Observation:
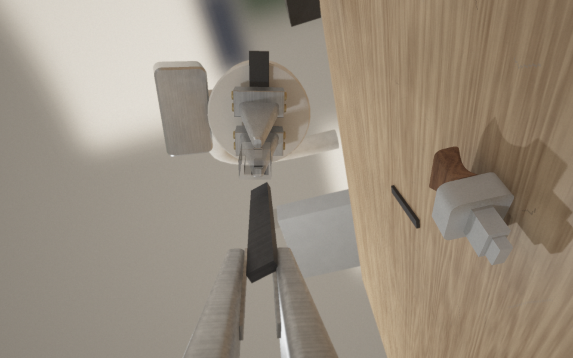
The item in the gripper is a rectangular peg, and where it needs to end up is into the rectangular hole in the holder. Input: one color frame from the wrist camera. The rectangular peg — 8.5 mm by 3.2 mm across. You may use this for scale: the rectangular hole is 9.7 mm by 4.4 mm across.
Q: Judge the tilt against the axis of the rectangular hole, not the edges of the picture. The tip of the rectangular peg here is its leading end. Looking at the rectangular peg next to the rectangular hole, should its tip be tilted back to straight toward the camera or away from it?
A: Its tip should be tilted back toward the camera.

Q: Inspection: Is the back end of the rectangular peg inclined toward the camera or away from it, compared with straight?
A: The back end is inclined 6.5° toward the camera.

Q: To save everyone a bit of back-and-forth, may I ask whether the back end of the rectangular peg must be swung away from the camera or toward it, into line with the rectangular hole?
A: Away

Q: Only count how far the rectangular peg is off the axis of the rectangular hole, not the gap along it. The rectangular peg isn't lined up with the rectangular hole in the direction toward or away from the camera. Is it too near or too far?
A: Too far

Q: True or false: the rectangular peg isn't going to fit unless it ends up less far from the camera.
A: True

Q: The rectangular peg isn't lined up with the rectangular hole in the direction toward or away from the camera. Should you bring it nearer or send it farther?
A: Nearer

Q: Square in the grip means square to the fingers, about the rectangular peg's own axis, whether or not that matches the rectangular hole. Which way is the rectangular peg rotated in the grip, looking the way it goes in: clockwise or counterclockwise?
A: counterclockwise

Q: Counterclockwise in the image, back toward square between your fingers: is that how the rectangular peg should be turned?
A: No

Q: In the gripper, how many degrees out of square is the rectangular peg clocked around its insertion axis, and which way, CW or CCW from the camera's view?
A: 29.3° CCW

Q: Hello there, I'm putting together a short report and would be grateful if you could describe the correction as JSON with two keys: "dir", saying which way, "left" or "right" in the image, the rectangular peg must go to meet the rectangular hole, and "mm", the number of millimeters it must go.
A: {"dir": "left", "mm": 3}

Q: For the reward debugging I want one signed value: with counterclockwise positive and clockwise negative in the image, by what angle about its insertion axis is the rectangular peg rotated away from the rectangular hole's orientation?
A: 29.3°

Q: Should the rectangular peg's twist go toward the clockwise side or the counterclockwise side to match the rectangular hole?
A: clockwise

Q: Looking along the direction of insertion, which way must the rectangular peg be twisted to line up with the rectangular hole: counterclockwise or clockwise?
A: clockwise
